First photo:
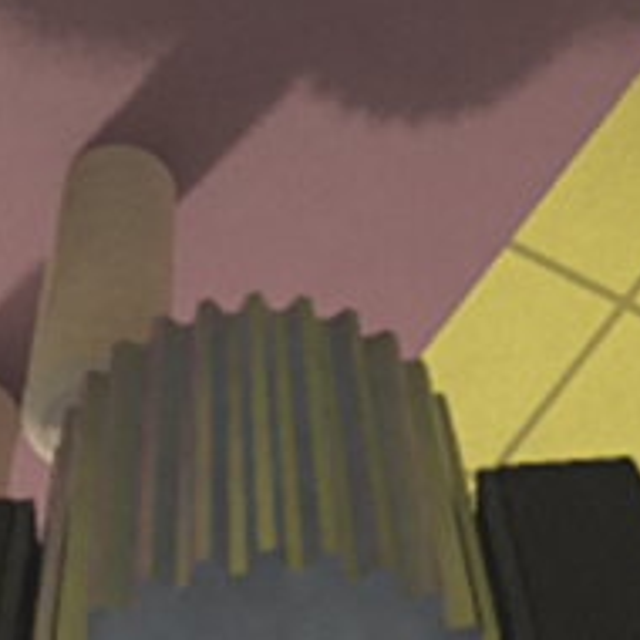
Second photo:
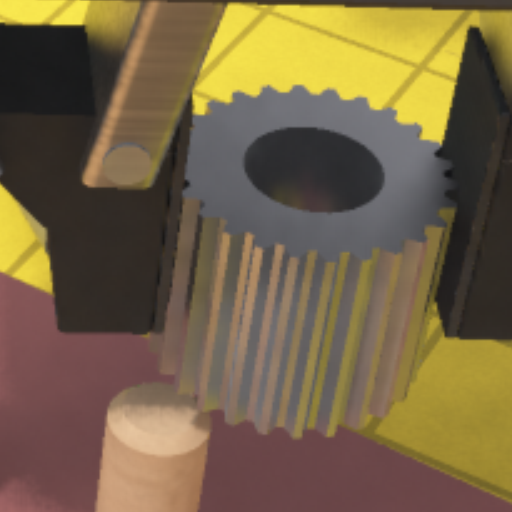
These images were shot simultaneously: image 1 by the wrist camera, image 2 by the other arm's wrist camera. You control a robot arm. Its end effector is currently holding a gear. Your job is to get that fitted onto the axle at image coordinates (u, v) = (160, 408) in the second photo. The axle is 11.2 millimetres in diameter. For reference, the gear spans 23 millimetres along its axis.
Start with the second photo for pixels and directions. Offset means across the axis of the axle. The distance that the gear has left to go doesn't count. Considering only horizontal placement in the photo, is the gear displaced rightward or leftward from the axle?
It's displaced rightward.
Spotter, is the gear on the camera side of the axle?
No
